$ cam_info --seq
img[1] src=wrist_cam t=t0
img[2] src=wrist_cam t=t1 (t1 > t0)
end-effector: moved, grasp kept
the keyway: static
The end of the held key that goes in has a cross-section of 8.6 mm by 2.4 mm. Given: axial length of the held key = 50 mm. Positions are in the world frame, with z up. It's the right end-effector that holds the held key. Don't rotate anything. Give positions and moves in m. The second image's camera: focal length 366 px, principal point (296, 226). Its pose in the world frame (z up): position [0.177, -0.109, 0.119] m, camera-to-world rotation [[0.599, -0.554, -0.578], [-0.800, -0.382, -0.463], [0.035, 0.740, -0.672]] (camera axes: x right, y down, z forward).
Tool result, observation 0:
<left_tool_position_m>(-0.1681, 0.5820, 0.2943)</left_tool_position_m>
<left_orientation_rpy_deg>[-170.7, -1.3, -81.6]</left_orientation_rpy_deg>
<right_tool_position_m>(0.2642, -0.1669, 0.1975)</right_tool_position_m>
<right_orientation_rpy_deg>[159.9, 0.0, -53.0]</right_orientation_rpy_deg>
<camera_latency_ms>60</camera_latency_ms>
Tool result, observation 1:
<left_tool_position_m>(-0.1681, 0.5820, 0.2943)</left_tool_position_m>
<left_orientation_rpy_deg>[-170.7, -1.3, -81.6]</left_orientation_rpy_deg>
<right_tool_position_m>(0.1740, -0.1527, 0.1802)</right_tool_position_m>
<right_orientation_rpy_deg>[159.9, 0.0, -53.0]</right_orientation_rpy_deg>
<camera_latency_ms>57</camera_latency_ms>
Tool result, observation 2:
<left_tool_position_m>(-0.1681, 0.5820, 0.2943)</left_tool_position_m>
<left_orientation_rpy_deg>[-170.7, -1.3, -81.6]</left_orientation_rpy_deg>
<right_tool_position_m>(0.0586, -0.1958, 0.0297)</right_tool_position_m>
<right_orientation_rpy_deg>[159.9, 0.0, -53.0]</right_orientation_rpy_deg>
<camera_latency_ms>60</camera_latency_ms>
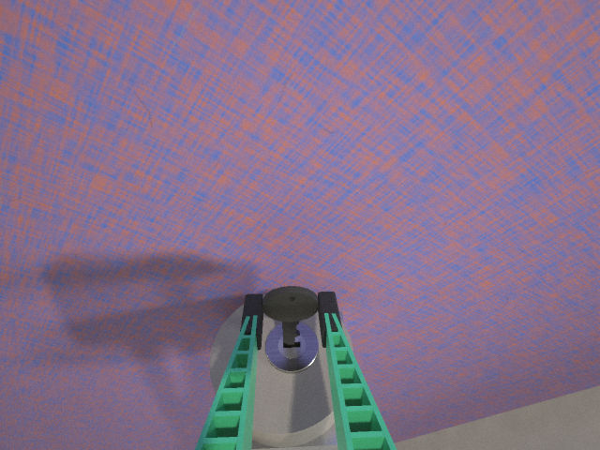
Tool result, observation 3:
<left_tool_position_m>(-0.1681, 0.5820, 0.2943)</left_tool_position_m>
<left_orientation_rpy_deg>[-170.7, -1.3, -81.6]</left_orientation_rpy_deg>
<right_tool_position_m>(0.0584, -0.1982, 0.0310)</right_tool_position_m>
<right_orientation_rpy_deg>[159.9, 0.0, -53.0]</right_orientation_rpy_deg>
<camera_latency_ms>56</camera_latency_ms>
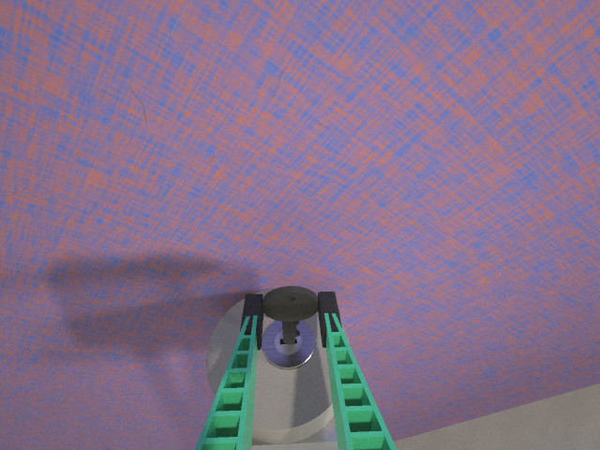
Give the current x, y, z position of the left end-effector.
(-0.1681, 0.5820, 0.2943)
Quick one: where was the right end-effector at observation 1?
(0.1740, -0.1527, 0.1802)
